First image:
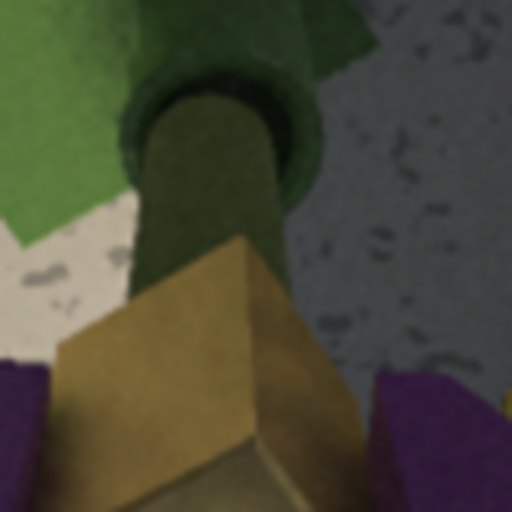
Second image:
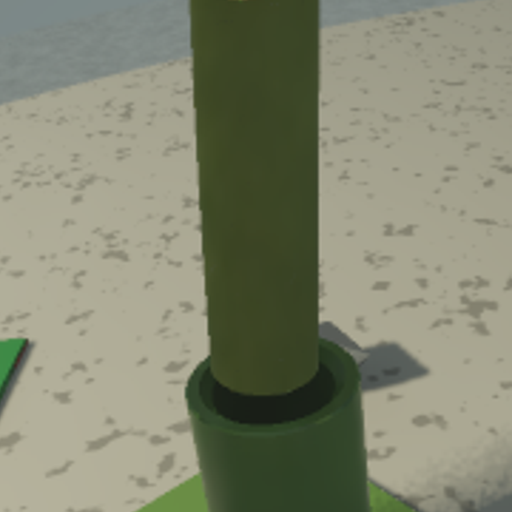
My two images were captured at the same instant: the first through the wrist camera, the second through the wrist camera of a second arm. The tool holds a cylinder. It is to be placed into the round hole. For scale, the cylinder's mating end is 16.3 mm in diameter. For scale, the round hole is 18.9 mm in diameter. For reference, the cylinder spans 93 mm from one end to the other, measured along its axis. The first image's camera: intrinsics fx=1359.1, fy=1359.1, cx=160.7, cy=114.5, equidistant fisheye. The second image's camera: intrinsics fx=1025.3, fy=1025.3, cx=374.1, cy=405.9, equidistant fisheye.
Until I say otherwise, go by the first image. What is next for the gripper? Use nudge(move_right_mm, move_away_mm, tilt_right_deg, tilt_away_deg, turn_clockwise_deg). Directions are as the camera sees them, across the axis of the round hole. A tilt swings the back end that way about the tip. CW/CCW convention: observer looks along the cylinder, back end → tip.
nudge(1.5, -0.8, 0, 5, 0)
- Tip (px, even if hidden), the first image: (209, 153)
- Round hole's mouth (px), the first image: (221, 146)
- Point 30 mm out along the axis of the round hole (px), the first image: (221, 253)
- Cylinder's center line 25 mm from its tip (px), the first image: (209, 225)
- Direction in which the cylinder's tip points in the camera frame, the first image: [0.03, -0.29, 0.96]
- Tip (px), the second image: (265, 370)
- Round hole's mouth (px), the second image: (272, 379)
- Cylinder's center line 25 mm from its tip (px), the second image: (259, 220)
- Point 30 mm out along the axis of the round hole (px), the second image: (248, 197)
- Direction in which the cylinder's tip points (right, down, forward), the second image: [-0.03, 0.81, 0.59]
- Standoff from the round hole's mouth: 0.7 mm
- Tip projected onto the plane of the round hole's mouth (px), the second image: (265, 374)
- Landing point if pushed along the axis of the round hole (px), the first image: (209, 151)
